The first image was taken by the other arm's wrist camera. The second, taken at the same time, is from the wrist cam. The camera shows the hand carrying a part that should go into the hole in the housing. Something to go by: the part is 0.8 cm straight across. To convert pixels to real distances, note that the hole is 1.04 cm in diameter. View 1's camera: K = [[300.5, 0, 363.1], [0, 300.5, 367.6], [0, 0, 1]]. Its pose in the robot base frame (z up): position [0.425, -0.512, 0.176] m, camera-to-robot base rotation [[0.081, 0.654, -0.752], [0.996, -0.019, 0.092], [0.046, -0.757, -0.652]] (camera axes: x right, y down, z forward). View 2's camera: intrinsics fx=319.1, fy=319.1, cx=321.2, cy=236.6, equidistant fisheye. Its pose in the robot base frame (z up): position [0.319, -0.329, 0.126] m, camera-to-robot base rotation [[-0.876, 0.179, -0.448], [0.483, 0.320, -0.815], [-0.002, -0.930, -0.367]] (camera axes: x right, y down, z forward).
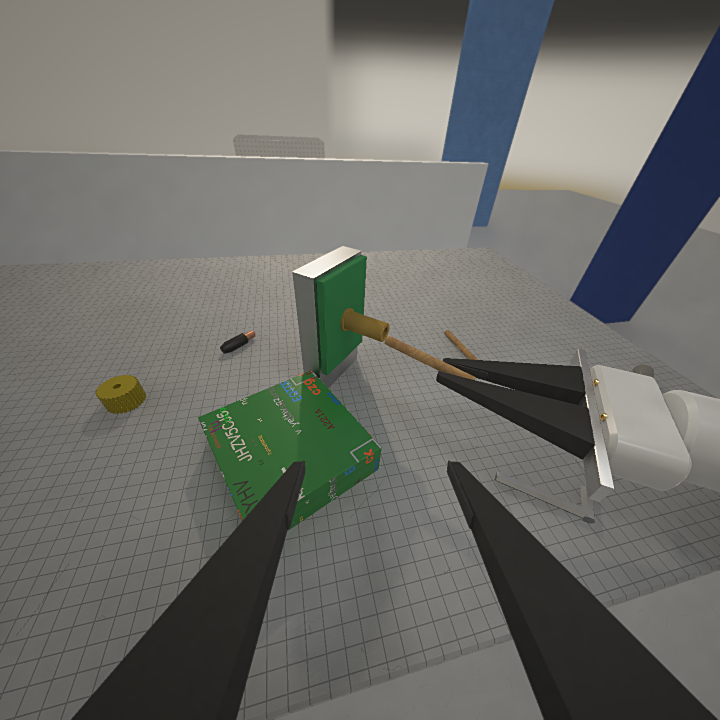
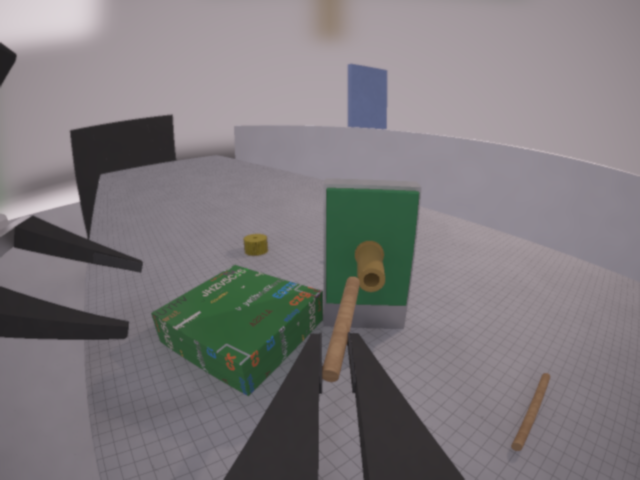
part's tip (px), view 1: [387, 339]
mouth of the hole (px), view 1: [385, 332]
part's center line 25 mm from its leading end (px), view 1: [413, 352]
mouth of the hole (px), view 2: [371, 280]
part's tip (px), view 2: [353, 282]
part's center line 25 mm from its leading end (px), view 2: [347, 306]
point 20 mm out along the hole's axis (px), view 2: [372, 297]
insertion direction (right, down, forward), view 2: [0.10, -0.37, 0.93]
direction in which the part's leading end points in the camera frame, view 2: [0.21, -0.40, 0.89]
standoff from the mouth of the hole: 7.5 mm
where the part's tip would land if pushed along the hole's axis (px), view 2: [353, 276]
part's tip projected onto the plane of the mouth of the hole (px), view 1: [379, 337]

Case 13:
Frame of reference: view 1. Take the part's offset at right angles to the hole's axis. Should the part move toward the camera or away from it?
away

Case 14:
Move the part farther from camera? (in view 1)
Yes

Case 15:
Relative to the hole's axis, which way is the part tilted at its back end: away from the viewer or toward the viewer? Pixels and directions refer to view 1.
toward

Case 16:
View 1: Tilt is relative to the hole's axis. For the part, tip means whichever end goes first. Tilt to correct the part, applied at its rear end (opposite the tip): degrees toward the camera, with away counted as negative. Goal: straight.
-4°

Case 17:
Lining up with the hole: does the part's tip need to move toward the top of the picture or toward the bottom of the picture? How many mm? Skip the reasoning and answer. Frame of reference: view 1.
5.1 mm up

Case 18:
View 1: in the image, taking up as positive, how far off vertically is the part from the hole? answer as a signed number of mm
-5.1 mm

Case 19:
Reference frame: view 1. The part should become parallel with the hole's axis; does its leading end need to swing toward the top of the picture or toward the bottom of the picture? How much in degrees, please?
6 deg down

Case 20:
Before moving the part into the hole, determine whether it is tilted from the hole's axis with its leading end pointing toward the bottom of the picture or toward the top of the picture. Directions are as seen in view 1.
up

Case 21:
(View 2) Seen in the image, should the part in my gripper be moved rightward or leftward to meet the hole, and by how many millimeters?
Rightward, 11.4 mm
